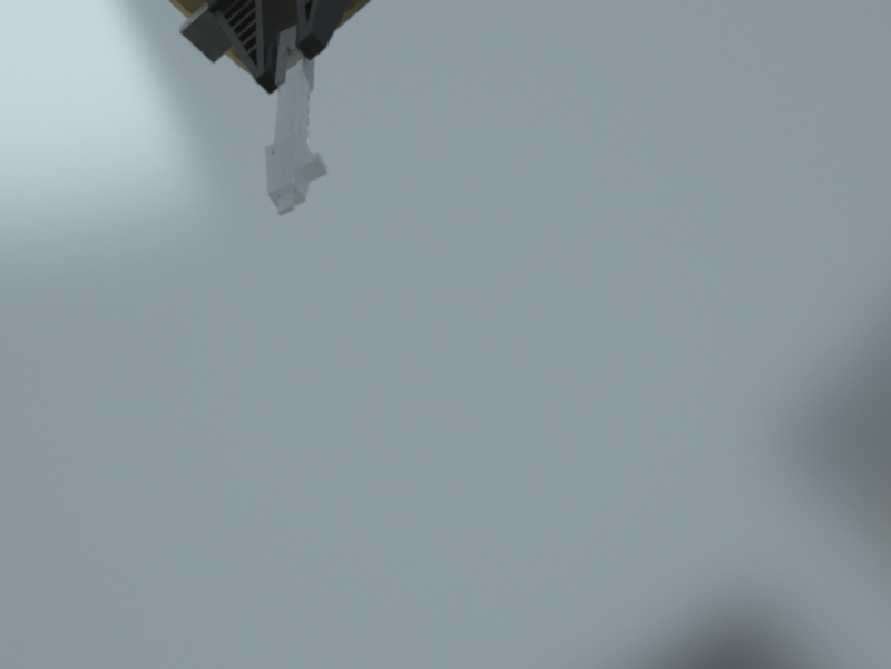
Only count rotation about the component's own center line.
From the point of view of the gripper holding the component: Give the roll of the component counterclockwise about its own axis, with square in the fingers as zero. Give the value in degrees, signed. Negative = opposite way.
14
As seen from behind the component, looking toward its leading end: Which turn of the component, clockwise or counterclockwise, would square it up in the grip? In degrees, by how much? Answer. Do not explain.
14 deg clockwise
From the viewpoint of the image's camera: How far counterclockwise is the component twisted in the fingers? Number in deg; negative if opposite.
-14
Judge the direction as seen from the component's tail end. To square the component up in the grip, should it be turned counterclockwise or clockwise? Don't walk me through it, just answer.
clockwise
